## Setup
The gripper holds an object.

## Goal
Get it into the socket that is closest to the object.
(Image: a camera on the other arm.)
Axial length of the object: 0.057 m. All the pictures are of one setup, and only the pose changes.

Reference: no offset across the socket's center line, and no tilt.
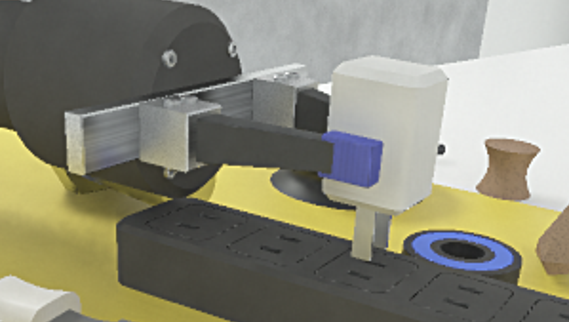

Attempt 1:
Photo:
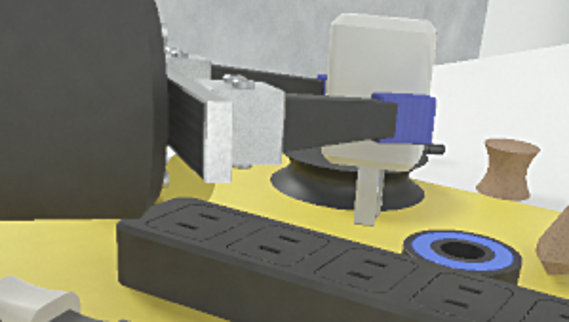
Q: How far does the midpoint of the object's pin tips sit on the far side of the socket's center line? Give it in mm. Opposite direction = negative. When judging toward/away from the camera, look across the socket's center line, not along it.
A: -5
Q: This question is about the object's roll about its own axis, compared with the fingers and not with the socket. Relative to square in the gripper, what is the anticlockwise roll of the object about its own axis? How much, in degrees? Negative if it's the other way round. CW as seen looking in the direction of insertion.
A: -31.5
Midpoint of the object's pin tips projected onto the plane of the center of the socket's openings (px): (360, 274)

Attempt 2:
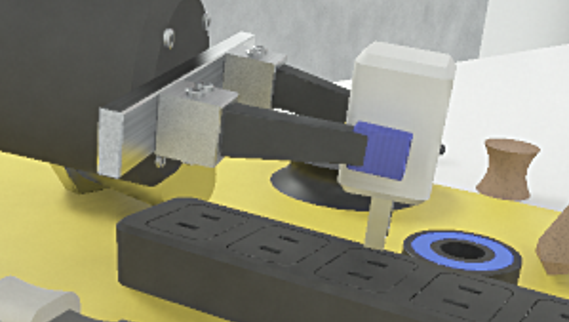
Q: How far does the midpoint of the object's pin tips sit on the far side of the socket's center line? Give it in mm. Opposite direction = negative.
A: 1
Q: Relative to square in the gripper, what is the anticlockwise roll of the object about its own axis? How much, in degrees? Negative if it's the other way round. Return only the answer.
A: 0.0
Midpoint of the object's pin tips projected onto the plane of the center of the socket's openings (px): (372, 268)

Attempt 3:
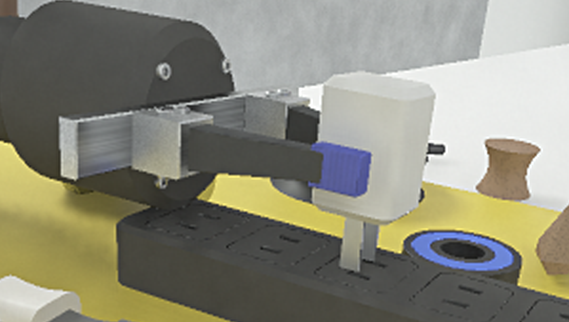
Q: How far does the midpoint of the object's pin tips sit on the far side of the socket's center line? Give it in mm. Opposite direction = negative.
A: 1
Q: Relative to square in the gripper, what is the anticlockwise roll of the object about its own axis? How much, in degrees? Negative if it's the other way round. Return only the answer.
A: 0.5
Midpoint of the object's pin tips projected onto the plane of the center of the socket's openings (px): (357, 266)

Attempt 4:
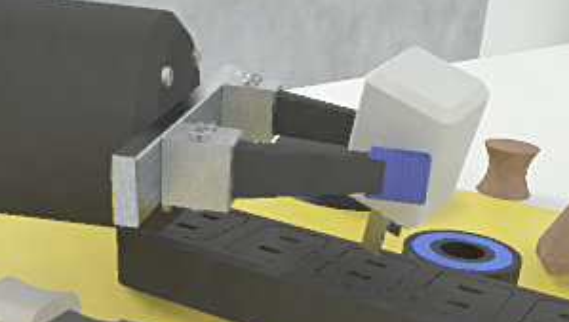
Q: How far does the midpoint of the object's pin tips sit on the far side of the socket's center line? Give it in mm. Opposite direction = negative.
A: -1
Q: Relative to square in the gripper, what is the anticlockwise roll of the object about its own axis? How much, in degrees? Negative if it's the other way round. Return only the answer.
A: -25.3
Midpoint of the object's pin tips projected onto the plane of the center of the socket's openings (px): (376, 271)

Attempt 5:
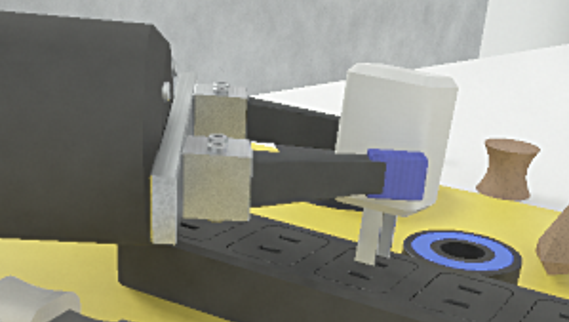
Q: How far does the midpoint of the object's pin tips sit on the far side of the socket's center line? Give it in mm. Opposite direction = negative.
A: -3
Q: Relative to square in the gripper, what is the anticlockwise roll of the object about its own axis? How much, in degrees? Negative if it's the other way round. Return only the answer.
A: -31.7
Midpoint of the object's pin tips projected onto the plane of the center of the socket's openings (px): (370, 272)

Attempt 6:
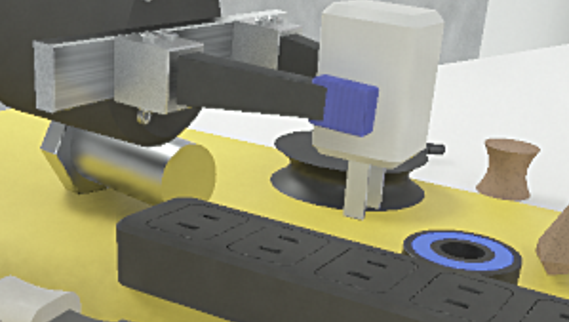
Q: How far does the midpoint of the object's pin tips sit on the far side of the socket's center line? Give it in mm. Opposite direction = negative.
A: -8
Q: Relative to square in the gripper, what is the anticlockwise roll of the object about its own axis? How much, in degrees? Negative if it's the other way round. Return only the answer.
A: 0.0
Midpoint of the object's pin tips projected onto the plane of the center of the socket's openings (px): (354, 277)
